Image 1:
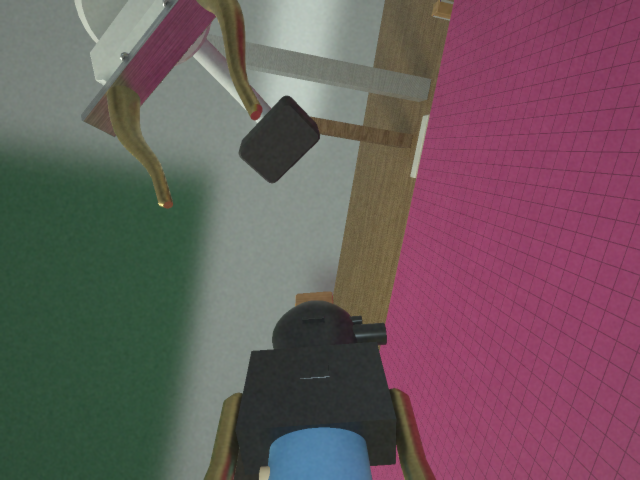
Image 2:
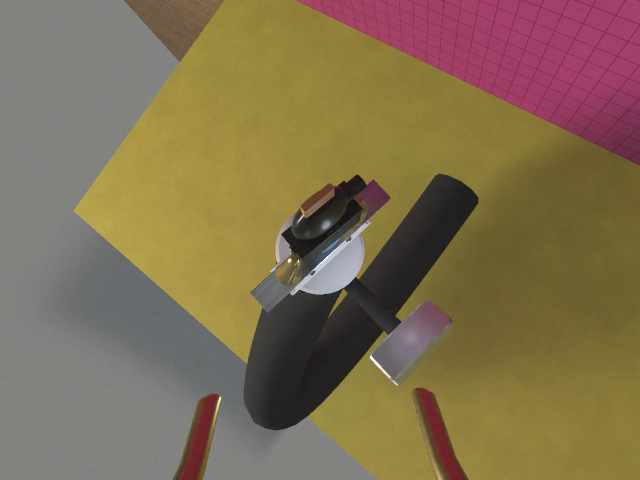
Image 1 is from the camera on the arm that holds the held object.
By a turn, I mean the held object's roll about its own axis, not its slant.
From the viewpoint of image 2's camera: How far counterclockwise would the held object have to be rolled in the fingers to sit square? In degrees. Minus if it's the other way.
3

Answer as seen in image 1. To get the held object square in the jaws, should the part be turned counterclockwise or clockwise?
Clockwise
